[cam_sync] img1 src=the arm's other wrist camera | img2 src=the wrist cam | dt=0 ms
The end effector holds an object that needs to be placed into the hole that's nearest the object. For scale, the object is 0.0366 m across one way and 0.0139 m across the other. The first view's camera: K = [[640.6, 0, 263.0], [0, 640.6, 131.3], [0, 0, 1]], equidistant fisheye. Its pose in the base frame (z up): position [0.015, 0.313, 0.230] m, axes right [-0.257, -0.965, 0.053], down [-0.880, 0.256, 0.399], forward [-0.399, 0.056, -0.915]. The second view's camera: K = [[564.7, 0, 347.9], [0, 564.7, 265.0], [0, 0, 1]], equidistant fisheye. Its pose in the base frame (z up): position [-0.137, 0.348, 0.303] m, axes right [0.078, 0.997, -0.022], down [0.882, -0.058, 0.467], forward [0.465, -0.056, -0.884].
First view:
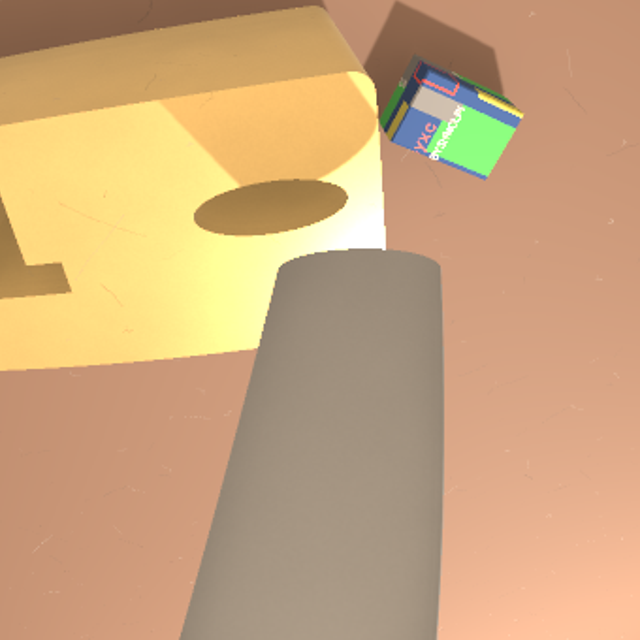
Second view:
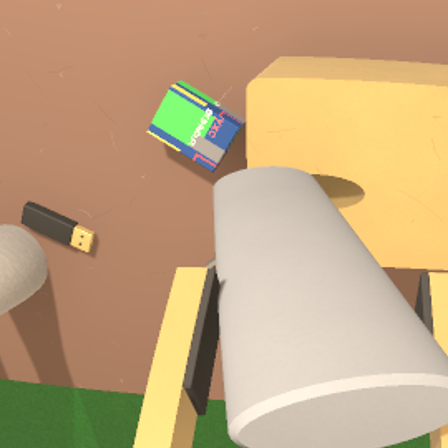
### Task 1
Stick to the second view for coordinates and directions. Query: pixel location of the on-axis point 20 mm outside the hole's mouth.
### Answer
(312, 211)
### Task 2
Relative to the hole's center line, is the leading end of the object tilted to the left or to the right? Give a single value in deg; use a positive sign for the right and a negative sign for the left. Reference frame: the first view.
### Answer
15
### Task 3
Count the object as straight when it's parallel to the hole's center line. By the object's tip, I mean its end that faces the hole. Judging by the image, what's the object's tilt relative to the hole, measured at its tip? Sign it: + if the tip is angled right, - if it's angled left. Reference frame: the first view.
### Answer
15°
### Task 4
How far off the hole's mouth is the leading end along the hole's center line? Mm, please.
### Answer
17.4 mm
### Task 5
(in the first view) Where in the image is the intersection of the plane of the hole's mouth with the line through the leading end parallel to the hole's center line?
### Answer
(345, 227)
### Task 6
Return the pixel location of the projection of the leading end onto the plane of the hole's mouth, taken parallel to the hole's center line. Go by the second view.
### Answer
(271, 169)
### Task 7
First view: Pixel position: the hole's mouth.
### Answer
(270, 208)
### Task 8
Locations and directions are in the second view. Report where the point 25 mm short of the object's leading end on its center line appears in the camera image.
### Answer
(271, 204)
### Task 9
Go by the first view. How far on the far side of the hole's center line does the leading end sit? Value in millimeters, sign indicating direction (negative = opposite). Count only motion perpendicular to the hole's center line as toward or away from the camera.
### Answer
9.9
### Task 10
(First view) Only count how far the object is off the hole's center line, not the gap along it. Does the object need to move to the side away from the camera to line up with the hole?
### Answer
No
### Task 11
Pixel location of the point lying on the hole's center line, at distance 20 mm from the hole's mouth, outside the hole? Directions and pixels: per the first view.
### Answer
(276, 256)
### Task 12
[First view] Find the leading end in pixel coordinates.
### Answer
(358, 268)
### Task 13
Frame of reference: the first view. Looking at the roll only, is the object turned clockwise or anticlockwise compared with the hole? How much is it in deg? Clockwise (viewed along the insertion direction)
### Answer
anticlockwise, 2 deg
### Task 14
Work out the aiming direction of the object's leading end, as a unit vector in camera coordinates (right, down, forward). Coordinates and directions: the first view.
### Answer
[0.18, -0.51, 0.84]
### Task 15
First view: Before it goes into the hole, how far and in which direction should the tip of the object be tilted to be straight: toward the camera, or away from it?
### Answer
4° away from the camera
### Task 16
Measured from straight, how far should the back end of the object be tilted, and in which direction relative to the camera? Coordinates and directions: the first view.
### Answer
4°, toward the camera
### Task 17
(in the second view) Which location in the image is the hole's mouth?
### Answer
(316, 192)
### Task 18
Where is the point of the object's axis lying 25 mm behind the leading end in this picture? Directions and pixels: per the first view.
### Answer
(348, 354)
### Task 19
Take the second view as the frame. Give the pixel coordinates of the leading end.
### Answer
(264, 184)
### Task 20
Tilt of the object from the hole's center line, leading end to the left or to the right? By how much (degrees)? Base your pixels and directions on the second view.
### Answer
left, 12 deg
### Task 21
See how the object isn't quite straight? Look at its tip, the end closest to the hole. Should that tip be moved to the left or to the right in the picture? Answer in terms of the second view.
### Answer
Right
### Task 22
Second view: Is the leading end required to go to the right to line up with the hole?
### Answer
yes
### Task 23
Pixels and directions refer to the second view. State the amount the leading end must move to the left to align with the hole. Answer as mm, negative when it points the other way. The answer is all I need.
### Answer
-19.2
